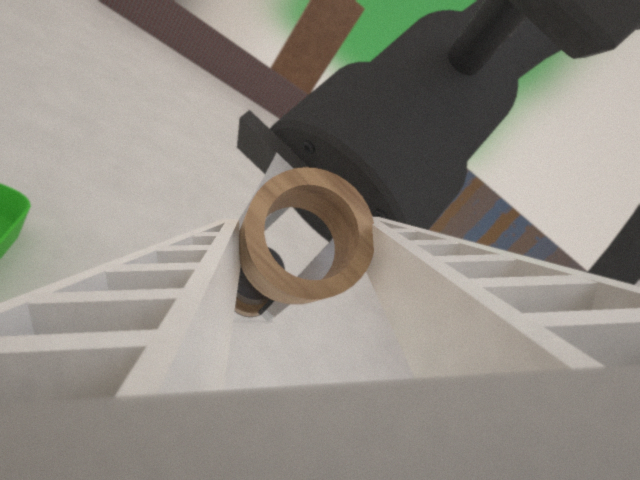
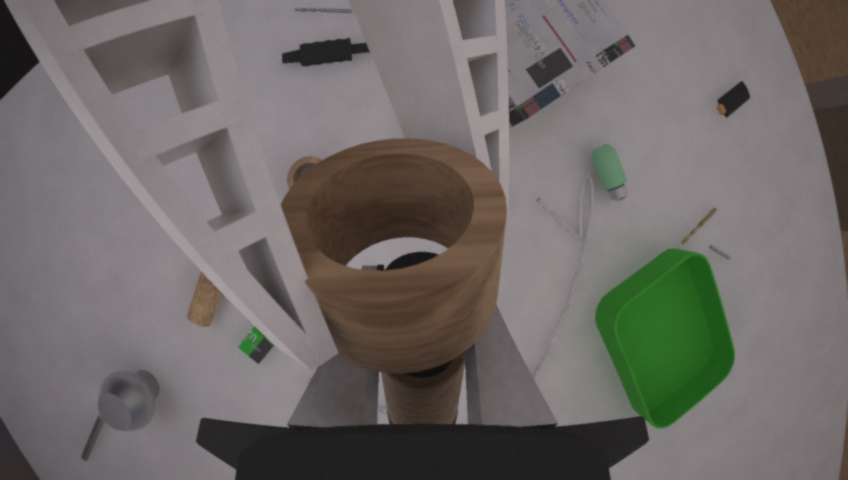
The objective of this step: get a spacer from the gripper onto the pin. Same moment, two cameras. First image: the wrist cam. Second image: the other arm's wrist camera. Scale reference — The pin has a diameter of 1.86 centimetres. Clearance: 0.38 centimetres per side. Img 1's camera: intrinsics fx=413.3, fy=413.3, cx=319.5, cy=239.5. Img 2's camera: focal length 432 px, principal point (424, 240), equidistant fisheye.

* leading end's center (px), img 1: (295, 247)
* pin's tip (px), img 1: (257, 271)
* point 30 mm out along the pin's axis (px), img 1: (262, 256)
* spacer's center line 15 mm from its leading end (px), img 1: (307, 236)
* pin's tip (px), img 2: (421, 280)
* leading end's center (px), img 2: (402, 287)
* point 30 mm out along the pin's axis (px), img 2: (421, 170)
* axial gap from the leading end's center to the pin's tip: 11.7 mm
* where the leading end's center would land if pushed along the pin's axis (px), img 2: (404, 323)
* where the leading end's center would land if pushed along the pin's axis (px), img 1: (290, 253)
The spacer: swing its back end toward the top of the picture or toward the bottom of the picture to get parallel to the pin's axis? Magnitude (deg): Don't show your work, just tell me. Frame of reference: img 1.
0 degrees
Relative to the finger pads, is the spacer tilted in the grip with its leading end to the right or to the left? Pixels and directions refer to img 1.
left
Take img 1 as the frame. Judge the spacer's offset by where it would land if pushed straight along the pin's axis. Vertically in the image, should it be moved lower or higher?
Lower
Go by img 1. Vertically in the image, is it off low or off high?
High
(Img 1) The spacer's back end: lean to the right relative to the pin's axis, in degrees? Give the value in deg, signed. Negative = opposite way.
+5
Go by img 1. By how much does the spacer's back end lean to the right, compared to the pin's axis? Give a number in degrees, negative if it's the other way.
+5
